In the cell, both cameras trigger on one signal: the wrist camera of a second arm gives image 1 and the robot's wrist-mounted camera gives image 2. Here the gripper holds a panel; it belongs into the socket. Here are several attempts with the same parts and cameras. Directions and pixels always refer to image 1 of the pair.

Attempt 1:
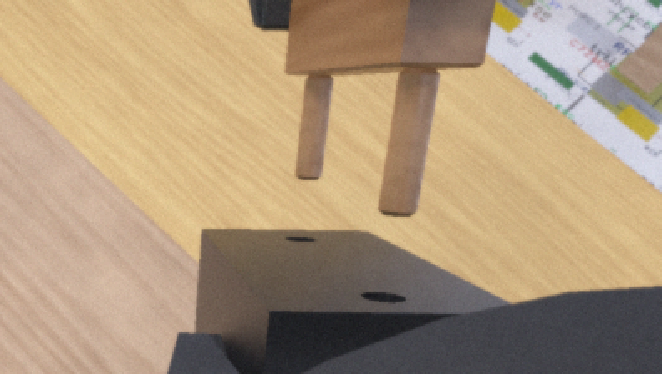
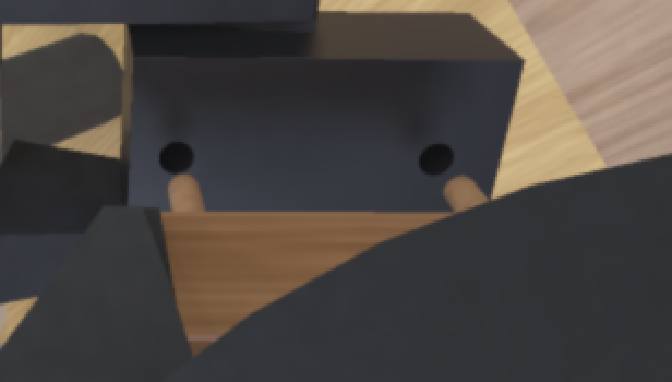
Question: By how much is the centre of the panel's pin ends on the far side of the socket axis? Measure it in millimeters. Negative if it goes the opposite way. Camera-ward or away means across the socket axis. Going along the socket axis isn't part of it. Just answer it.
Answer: 0.0

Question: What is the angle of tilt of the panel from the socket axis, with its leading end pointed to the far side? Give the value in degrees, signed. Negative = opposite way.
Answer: 0

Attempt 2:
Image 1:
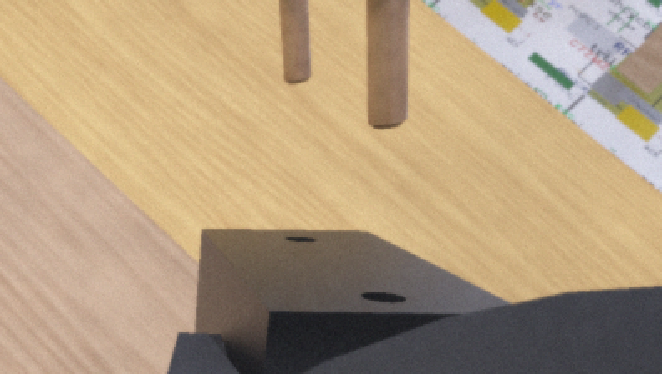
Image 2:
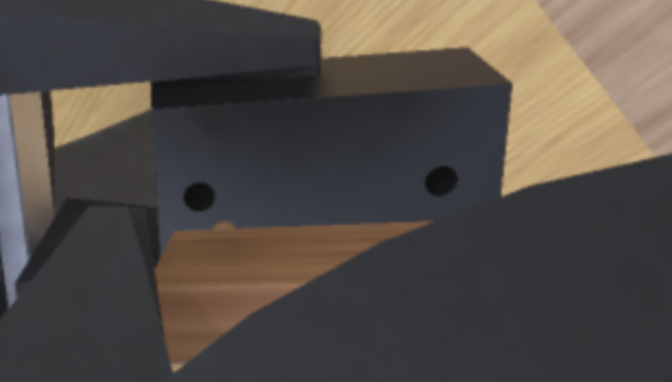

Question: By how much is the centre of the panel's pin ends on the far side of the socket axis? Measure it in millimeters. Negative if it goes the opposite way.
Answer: 1.7

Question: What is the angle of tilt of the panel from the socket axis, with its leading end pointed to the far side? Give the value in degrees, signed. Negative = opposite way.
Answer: 11

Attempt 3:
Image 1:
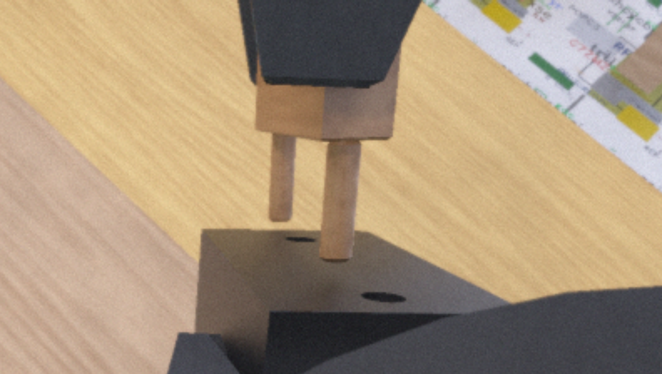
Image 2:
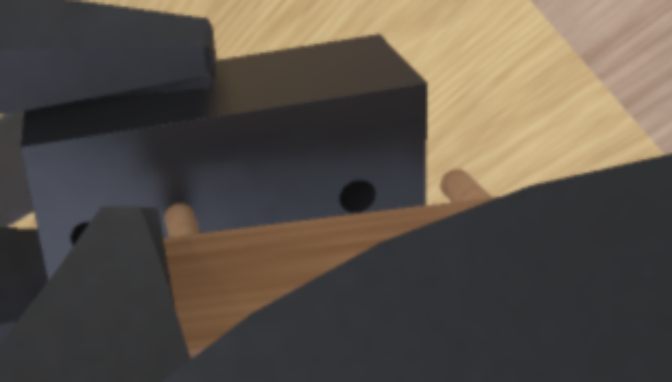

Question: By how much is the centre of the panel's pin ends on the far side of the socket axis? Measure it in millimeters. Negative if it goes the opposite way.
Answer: 12.4

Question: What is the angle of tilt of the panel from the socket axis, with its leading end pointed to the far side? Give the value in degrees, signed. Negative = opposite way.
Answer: 0

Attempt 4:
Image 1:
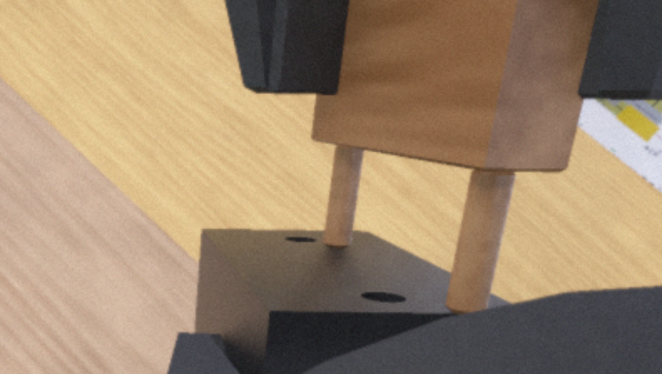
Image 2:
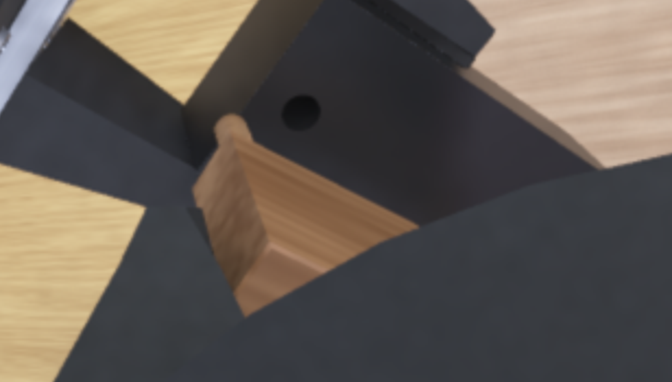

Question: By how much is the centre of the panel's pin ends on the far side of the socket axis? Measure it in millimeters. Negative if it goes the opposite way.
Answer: -4.8

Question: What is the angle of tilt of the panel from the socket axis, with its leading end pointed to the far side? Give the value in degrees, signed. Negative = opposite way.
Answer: 0

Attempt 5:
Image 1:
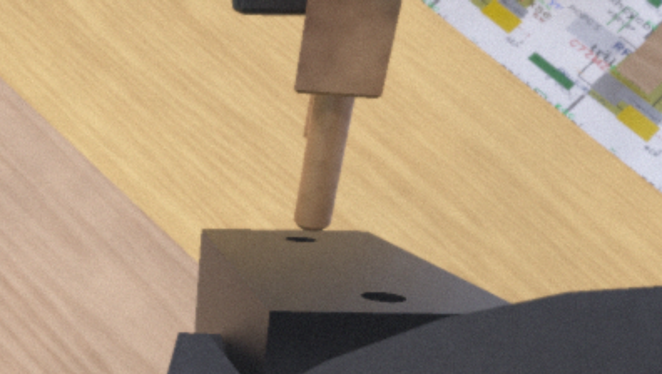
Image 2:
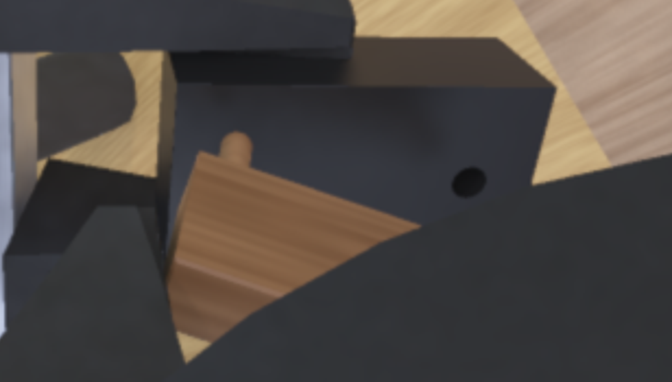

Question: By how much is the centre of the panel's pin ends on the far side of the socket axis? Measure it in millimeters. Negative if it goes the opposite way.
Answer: -1.3

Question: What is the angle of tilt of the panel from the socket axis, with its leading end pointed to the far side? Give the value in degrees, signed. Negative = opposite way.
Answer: 11
